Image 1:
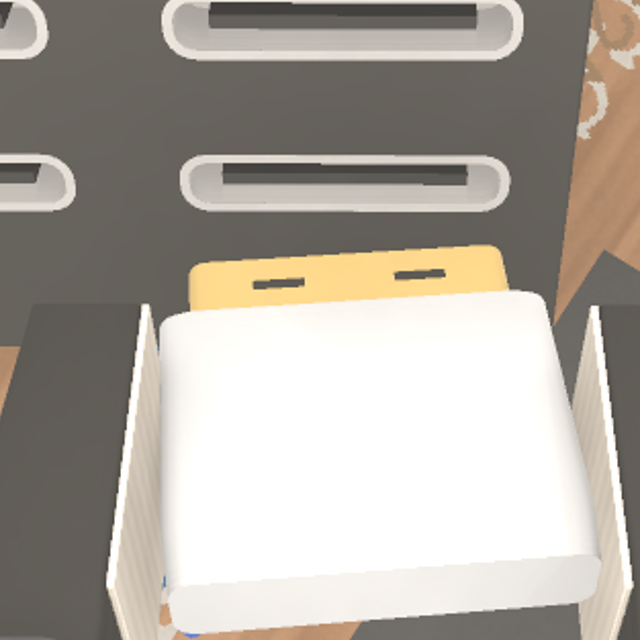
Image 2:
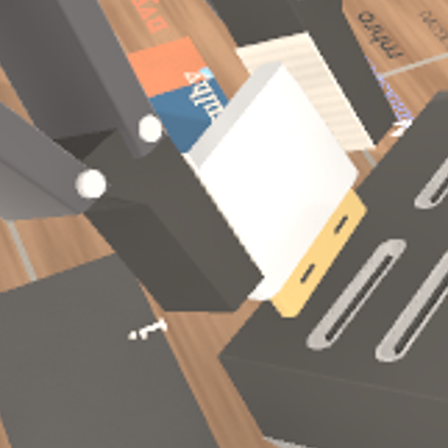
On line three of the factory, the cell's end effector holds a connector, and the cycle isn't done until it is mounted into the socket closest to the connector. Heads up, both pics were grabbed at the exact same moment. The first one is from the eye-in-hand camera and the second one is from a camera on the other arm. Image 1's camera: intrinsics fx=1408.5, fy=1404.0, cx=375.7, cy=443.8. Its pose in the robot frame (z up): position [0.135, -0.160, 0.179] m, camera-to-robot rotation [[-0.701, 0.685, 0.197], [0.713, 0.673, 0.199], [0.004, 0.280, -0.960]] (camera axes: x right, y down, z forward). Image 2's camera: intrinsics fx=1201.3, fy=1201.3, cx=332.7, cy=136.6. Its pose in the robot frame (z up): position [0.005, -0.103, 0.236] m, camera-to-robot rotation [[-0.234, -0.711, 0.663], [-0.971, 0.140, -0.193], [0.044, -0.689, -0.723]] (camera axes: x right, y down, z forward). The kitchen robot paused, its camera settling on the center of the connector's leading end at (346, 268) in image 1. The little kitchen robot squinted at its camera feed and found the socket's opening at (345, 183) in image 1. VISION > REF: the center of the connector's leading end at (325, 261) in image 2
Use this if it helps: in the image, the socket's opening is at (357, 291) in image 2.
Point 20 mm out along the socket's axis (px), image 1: (342, 310)
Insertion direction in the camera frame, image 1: [0.00, -0.71, 0.70]
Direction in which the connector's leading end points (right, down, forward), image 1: [-0.10, -0.78, 0.62]
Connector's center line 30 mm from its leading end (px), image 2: (249, 155)
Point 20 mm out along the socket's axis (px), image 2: (321, 217)
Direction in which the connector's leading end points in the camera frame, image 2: [0.50, 0.74, 0.46]
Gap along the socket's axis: 8 mm
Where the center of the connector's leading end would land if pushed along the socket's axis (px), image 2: (340, 290)
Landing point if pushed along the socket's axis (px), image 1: (347, 220)
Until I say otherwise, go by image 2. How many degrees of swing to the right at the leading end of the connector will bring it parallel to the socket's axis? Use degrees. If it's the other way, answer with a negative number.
-8
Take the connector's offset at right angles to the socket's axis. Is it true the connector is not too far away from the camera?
No
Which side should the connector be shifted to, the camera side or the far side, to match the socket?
The camera side, 3 mm.
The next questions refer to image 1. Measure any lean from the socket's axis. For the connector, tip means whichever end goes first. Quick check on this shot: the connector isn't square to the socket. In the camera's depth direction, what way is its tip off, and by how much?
Toward the camera, 5°
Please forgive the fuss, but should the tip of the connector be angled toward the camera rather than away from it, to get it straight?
No
